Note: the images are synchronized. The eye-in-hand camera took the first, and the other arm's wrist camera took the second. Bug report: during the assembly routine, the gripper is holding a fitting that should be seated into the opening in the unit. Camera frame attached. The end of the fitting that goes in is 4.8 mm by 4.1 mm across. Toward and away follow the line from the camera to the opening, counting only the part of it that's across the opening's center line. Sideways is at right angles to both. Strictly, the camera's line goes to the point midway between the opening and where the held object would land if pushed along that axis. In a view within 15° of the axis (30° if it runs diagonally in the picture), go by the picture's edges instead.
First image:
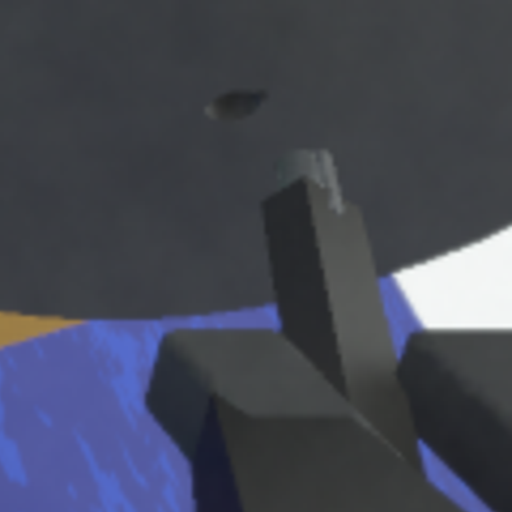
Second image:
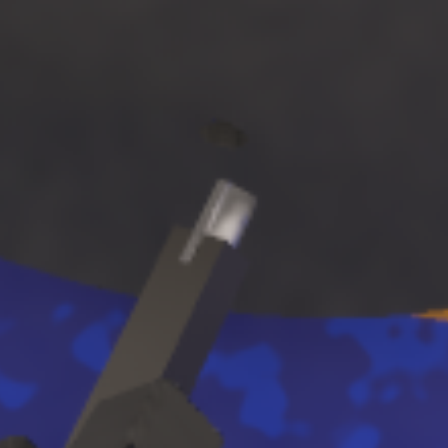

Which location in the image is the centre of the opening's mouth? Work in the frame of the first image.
(234, 106)
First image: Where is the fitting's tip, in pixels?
(301, 165)
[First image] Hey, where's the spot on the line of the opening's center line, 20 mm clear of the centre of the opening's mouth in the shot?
(317, 284)
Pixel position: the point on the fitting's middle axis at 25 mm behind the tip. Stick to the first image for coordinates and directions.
(344, 379)
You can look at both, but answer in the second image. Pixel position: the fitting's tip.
(237, 192)
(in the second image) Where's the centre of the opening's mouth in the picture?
(224, 136)
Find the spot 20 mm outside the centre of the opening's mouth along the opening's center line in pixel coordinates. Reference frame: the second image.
(181, 338)
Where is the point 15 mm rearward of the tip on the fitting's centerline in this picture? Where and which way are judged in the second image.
(164, 344)
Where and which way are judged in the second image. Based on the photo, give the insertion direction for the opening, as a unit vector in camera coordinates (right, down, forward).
[0.14, -0.80, 0.59]
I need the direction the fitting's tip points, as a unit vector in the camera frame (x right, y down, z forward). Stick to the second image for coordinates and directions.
[0.39, -0.81, 0.44]
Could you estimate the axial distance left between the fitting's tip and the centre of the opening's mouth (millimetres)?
7 mm
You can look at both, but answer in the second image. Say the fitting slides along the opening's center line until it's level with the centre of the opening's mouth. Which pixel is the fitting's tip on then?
(250, 126)
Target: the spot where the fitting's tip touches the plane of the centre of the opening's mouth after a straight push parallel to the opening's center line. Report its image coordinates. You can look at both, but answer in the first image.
(274, 109)
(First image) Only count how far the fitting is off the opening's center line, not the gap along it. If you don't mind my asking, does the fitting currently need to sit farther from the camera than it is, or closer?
closer
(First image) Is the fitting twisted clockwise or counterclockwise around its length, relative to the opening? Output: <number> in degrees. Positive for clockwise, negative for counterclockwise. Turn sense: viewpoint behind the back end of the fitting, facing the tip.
-25
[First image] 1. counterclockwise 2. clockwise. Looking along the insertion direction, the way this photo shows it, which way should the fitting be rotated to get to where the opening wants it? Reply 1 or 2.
2
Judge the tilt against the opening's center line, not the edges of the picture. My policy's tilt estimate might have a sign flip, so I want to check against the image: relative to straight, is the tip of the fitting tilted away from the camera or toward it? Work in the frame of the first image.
The tip is tilted away from the camera.
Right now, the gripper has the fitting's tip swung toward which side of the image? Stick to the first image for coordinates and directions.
Right
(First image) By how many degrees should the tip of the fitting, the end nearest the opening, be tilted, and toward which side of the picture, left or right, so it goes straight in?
9° to the left
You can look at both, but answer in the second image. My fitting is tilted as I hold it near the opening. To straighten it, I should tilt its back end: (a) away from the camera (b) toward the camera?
b
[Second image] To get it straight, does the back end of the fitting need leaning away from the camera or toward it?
Toward the camera
